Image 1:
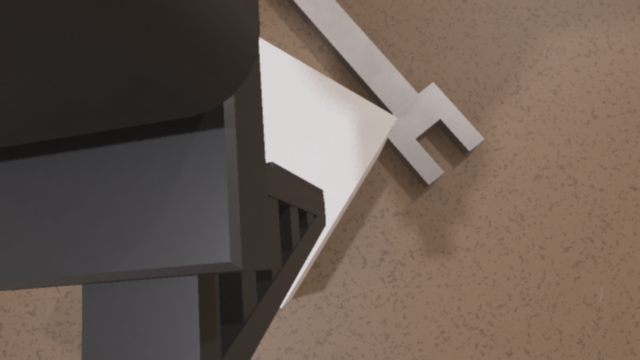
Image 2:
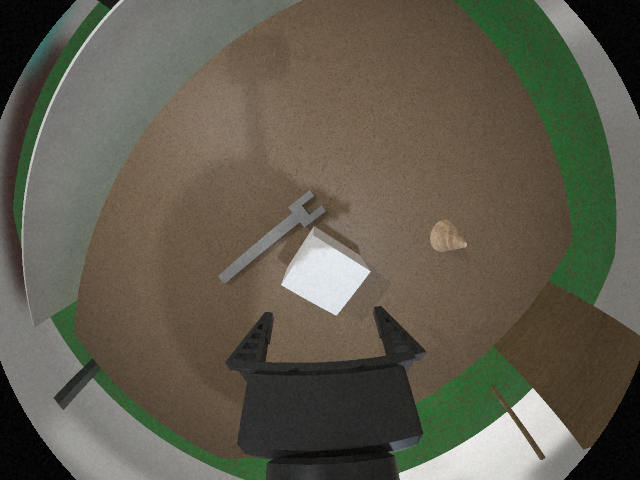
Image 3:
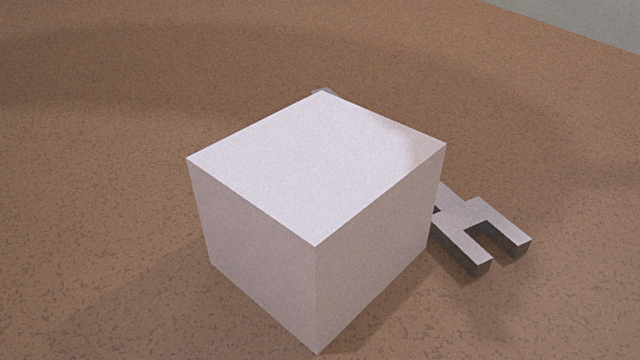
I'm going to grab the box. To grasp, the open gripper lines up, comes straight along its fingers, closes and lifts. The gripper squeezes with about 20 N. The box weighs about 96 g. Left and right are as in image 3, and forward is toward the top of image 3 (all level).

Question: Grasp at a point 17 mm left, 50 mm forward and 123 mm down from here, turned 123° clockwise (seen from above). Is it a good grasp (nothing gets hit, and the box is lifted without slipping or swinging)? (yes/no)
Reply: no
